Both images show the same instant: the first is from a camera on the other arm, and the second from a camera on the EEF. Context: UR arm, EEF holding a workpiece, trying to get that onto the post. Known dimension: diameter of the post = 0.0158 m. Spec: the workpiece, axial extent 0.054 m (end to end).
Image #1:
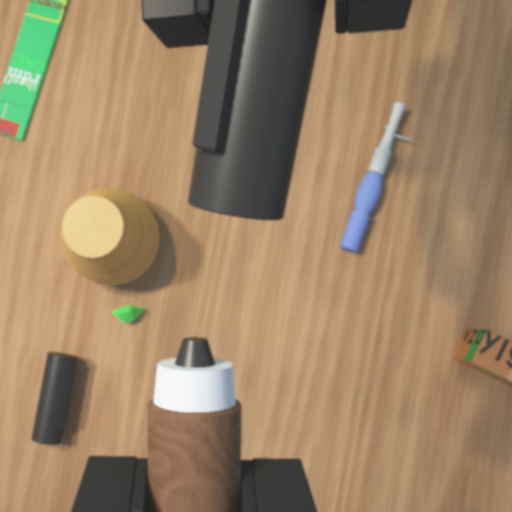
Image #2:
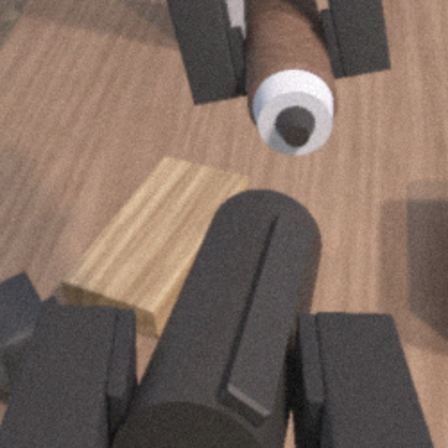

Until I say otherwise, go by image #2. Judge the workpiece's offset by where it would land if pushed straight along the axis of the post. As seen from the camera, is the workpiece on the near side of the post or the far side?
far

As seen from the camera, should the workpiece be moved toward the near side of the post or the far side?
near

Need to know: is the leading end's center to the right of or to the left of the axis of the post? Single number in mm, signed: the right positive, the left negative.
-7

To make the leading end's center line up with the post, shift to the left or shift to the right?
right

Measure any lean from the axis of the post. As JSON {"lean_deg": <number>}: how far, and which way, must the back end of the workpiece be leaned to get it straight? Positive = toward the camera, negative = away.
{"lean_deg": -10}

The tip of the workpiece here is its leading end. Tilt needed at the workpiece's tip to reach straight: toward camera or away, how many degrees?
Toward, 10°

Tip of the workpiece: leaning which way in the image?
Right
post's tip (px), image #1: (195, 338)
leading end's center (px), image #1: (235, 210)
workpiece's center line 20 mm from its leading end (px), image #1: (254, 104)
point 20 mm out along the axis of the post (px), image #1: (195, 234)
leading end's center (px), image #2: (265, 240)
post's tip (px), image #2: (296, 137)
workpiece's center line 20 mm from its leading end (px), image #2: (244, 306)
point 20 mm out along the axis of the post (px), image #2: (304, 199)
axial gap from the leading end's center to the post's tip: 25 mm
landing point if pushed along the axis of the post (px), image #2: (260, 158)
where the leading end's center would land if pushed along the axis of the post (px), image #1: (233, 336)

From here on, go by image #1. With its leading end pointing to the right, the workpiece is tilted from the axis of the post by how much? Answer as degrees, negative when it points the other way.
-9

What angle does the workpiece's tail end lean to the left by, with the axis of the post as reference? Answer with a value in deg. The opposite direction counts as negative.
-9
